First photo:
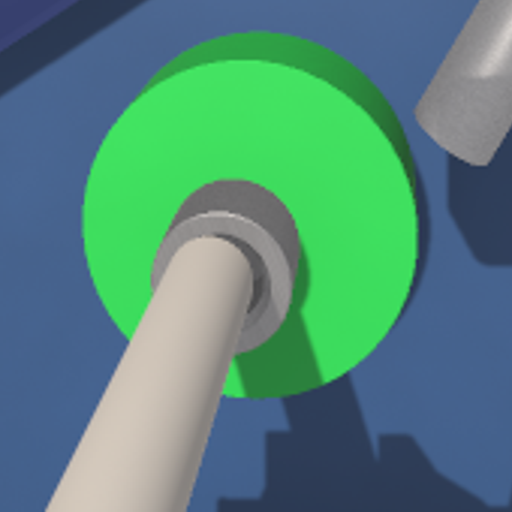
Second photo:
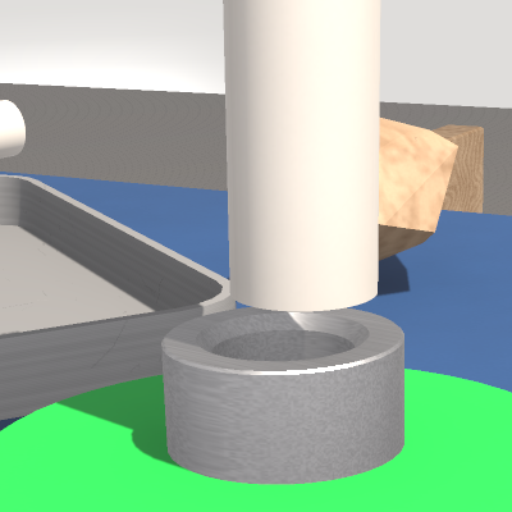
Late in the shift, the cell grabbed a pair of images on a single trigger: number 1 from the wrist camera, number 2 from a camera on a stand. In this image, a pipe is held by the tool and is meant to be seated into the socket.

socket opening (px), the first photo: (220,284)
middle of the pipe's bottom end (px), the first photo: (210,280)
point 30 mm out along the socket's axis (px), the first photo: (184,389)
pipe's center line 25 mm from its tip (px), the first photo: (175,366)
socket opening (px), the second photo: (282,335)
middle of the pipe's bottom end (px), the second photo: (303,291)
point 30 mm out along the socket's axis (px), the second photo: (275,111)
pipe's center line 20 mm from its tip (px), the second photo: (302,137)
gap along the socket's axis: 7.3 mm
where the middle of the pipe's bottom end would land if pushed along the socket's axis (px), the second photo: (305,345)
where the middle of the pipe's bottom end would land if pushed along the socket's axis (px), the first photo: (217,259)

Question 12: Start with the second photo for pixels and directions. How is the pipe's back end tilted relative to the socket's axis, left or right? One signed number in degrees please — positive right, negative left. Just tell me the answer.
1

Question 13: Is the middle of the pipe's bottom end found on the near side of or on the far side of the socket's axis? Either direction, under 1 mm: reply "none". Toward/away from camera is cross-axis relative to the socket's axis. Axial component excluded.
near side
